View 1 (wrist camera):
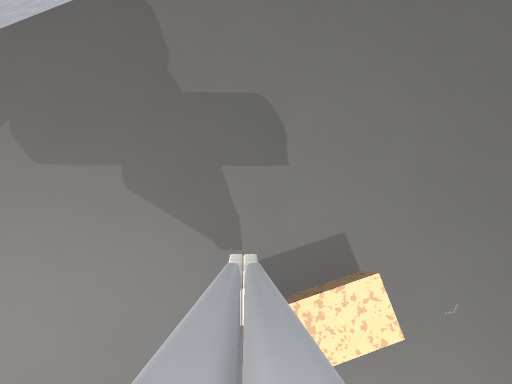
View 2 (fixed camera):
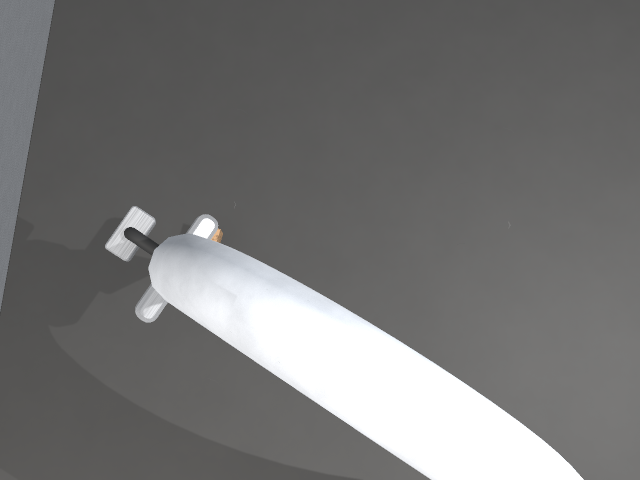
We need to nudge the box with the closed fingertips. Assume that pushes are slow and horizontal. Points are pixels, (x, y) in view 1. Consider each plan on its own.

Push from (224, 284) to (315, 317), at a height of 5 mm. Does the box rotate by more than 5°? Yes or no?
Yes

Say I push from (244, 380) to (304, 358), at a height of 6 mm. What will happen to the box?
It slides, and turns counterclockwise by about 15° (seen from above).

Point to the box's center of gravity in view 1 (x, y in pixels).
(324, 321)

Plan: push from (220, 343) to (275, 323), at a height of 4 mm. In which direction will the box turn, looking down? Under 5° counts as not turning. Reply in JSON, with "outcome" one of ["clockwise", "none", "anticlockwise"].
{"outcome": "none"}

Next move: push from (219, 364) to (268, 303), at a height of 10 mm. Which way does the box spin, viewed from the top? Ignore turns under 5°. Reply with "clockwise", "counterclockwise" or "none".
clockwise

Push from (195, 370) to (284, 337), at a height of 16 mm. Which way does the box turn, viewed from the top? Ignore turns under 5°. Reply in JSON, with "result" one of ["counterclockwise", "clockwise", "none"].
{"result": "none"}
